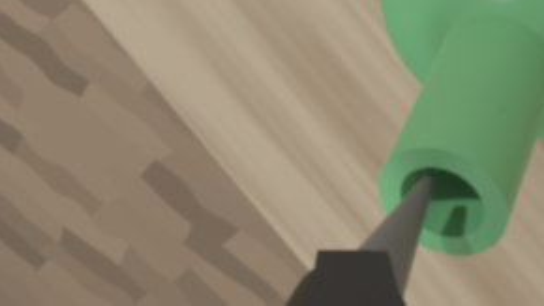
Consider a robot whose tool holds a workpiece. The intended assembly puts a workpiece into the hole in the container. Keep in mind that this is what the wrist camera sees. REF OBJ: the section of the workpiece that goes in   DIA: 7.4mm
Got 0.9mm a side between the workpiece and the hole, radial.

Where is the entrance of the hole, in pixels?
[441, 202]
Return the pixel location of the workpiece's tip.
[427, 182]
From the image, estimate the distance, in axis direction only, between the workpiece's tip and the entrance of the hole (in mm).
0.3
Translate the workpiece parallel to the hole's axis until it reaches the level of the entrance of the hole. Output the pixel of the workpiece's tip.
[428, 180]
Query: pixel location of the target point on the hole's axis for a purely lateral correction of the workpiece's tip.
[440, 204]
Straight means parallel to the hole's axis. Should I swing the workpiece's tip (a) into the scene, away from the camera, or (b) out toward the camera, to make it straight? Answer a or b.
b
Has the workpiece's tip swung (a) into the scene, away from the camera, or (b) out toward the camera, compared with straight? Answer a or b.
a
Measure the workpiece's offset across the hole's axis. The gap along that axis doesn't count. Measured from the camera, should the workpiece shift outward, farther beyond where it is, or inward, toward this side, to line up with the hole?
Outward
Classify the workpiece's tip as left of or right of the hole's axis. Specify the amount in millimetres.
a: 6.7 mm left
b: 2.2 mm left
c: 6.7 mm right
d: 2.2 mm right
b
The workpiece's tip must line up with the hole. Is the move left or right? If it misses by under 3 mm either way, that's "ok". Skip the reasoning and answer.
ok
